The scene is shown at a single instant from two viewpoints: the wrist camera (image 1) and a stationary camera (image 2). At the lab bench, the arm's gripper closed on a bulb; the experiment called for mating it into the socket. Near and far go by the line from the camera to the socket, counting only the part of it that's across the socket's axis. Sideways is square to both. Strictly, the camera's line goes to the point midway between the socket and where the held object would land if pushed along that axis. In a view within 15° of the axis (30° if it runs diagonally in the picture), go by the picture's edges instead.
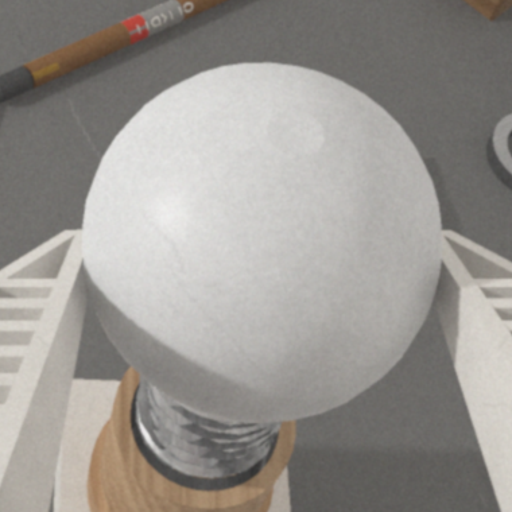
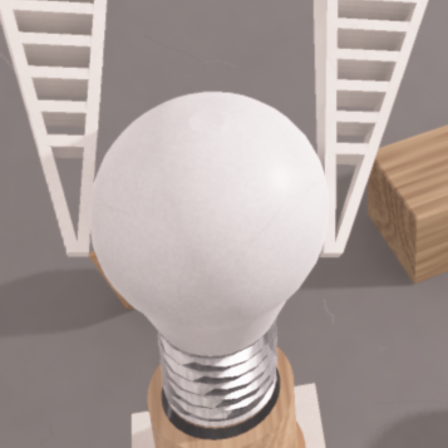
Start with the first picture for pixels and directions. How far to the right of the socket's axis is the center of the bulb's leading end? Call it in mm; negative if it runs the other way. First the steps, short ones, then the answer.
Bottom at [207, 413], socket at [205, 418]
Gap along the axis ≈ 2.2 mm
Pushed straight in, it lands at [205, 417]
Its miss has a component of 0.3 px to the left
Scale that way ≈ 5.6 px/mm
Offset = 0.3 / 5.6 = 0.1 mm
Final answer: -0.1
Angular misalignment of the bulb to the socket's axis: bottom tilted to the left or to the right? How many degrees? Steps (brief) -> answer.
Bottom at [207, 413]
50 mm back along its center line: [254, 264]
If it were straight, that would be at [267, 266]
The difference has a component of 13.1 px to the left
At about 7.28 px/mm, that's 13.1 / 7.28 = 1.8 mm
Its top leans asin(1.8 / 50) = 2° that way, so its bottom points to the right
Final answer: 2° right
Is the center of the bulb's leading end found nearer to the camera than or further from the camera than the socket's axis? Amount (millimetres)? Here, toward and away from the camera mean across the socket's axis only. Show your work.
The first picture: bottom at [207, 413], socket at [205, 418]
The second picture: bottom at [220, 382], socket at [221, 388]
Let g be the gap along the axis, d the offset away from the first picture's camera, and s the offset to the right in the first picture
s ≈ 0.0 mm
In the first picture it looks 1.0 mm out along the axis: 0.43 g + 0.9 d = 1.0
In the second picture it looks 1.2 mm out along the axis: 0.6 g - 0.73 d + 0.32 s = 1.2
Solving: g = 2.1 mm, d = 0.1 mm
Final answer: 0.1 mm further
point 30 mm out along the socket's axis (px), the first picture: [237, 341]
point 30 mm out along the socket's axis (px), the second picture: [211, 301]
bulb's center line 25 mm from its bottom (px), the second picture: [216, 309]
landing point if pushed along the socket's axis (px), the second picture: [221, 388]
